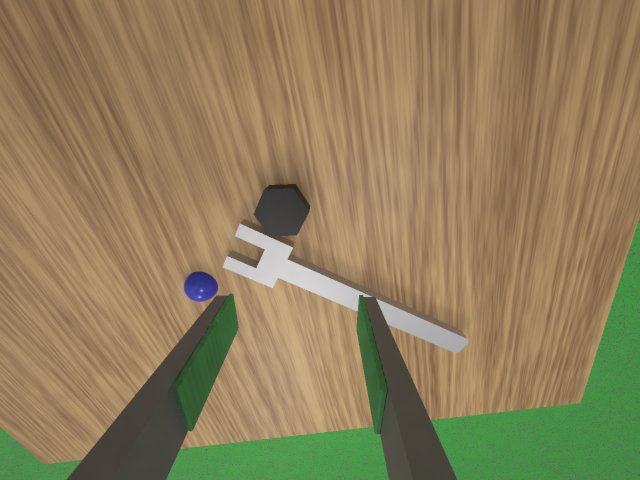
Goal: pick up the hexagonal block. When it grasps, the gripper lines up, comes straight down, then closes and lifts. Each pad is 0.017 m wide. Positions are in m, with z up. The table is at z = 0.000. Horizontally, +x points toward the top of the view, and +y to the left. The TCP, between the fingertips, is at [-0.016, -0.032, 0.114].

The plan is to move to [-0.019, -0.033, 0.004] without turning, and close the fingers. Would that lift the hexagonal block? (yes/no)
no
